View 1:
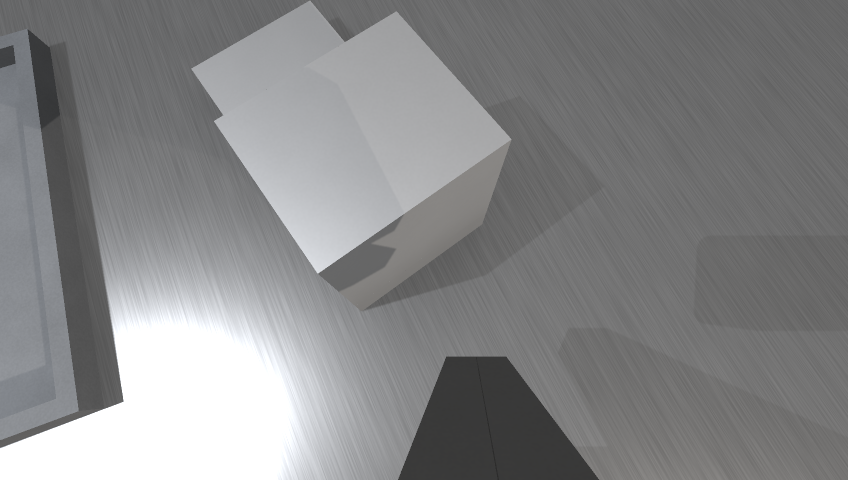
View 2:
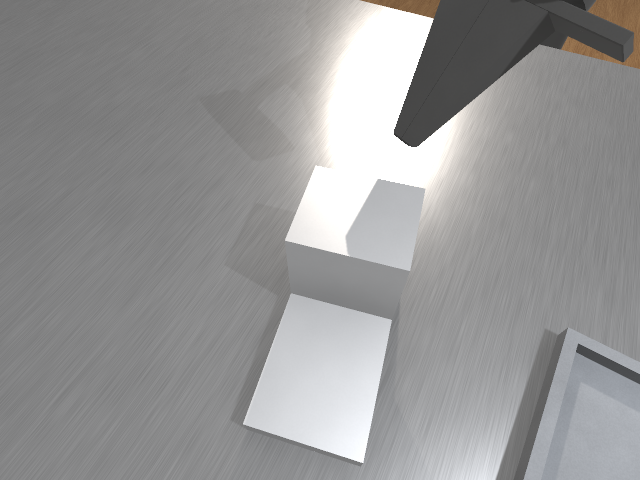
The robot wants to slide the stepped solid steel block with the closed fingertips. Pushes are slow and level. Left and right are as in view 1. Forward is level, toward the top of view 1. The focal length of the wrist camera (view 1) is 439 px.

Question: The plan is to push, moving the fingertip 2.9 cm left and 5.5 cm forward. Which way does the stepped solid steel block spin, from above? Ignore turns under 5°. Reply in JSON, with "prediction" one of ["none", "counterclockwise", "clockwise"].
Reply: {"prediction": "none"}

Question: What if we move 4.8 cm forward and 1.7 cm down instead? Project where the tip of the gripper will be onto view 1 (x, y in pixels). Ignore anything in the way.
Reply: (464, 202)

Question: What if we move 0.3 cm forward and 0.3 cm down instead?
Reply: (473, 358)

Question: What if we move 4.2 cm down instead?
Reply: (462, 370)

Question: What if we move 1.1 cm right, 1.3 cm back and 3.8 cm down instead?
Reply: (501, 416)

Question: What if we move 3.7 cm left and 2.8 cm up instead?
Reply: (271, 369)

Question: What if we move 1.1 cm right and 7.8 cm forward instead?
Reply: (504, 78)

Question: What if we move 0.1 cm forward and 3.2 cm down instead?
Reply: (464, 366)

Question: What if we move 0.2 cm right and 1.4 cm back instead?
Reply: (485, 437)
